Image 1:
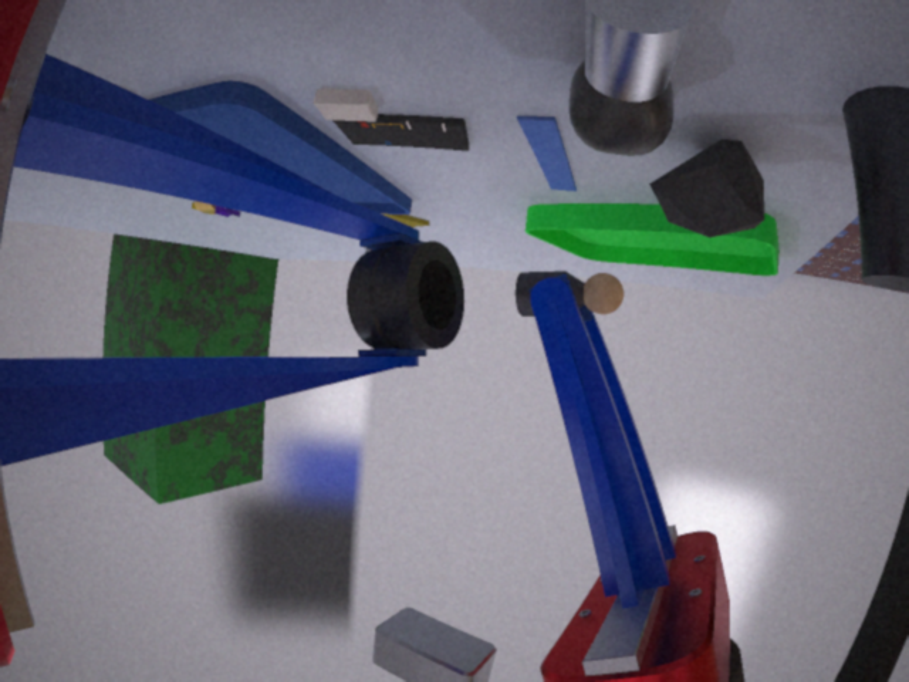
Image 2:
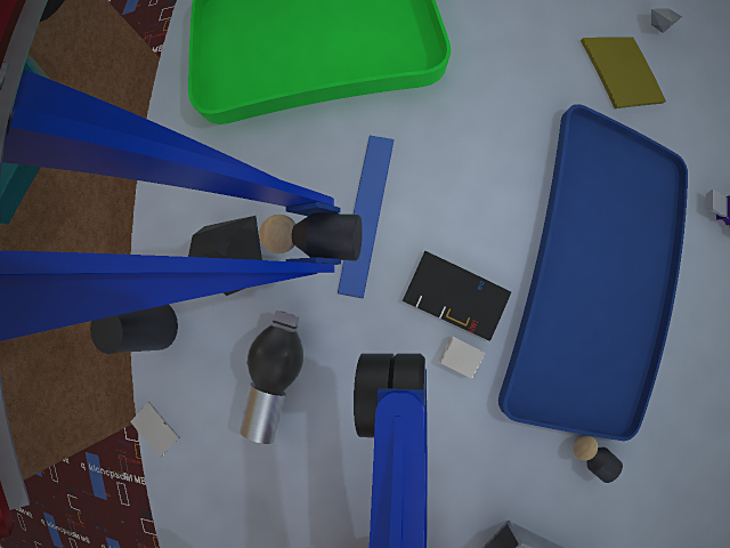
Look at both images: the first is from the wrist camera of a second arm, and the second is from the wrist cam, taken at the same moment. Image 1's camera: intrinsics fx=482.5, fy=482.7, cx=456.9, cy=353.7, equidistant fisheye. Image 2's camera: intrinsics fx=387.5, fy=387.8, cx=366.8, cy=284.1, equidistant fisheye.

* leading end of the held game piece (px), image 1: (521, 294)
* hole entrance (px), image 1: (438, 294)
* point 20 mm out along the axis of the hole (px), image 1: (498, 290)
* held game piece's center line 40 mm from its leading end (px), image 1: (618, 293)
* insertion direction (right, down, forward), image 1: [-0.87, 0.00, 0.50]
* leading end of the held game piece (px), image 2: (358, 237)
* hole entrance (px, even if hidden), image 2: (362, 395)
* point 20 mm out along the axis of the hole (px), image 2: (312, 392)
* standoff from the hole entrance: 2 mm
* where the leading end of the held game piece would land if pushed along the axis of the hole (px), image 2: (363, 237)
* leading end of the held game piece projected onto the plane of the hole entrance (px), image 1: (517, 294)
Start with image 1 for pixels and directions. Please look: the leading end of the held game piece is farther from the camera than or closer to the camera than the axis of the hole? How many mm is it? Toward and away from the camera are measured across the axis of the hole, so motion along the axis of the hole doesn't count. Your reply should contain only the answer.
farther, 62 mm
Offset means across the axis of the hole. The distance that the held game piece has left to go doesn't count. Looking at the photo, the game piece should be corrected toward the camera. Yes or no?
Yes
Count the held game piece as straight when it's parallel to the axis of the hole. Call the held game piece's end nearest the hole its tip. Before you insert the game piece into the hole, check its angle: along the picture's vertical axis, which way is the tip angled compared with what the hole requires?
Up
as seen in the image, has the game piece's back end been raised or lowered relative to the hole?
it's been lowered.
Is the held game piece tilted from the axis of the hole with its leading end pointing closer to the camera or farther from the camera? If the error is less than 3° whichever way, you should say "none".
closer
